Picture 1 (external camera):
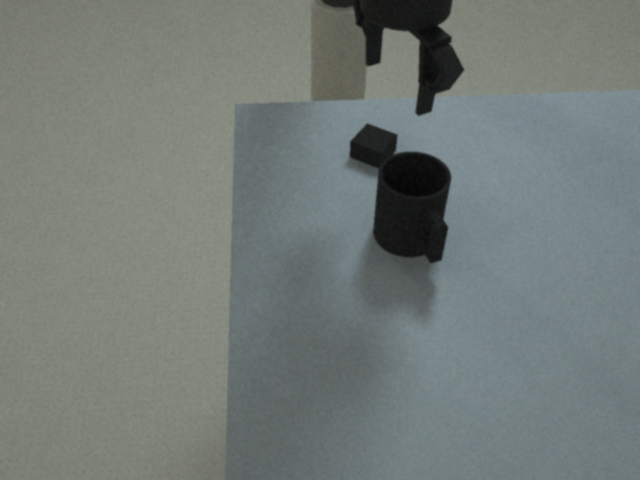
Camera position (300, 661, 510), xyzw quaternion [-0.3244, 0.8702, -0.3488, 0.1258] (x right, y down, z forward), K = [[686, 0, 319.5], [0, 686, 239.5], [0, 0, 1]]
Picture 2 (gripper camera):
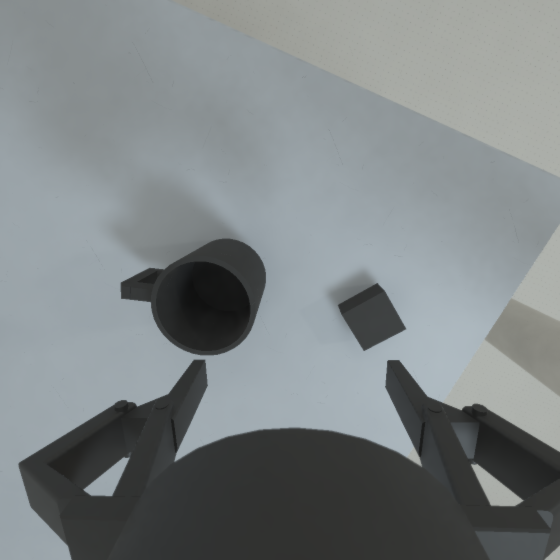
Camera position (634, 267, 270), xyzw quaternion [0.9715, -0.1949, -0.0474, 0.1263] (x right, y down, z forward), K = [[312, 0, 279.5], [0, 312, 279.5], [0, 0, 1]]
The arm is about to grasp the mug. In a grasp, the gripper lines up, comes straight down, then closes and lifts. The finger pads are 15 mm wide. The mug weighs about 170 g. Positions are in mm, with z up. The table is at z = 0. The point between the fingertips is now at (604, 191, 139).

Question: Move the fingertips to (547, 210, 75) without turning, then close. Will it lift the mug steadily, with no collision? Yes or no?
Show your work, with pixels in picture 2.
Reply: Open fingertips: (146, 325) and (269, 325)
Their height above the table: 75 mm
Way in: clear.
The fingers overlap it by 5 mm from their tips.
Width at the pads: 66 mm
Once gripped, the pads press on it about 20° from head-on.
Weight: about 170 g
Center of mass: (211, 287), 17 mm horizontally from the middle of where it's gripped
The pads can hold that.
Answer: Yes

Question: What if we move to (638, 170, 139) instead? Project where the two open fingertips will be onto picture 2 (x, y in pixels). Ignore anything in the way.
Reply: (289, 387) and (471, 388)

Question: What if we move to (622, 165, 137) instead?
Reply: (262, 402) and (437, 404)

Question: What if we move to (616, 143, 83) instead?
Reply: (276, 381) and (402, 382)

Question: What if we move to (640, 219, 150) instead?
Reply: (248, 303) and (462, 302)
